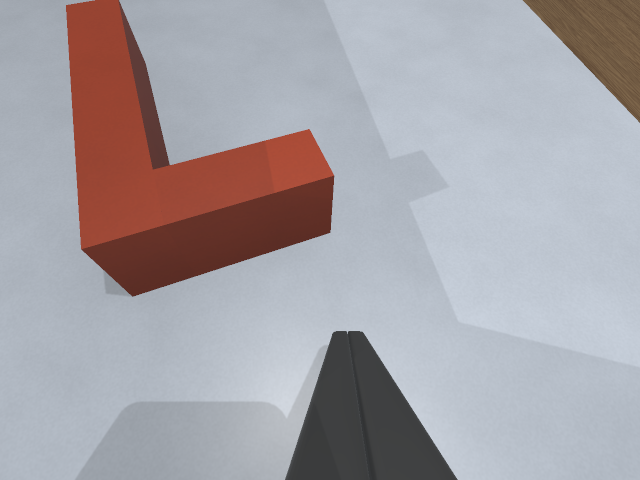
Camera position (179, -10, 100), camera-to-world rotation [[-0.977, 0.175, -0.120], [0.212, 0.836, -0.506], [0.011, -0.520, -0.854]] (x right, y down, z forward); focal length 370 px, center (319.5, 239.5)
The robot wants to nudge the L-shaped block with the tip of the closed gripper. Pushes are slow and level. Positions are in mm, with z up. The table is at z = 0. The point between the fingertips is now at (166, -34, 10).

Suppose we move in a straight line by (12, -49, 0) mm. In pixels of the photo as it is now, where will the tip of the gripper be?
(268, 196)

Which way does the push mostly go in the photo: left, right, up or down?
up

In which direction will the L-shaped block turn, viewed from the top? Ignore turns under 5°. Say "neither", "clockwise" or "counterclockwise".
counterclockwise

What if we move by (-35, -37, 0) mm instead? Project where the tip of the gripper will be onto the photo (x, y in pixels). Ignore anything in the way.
(427, 202)
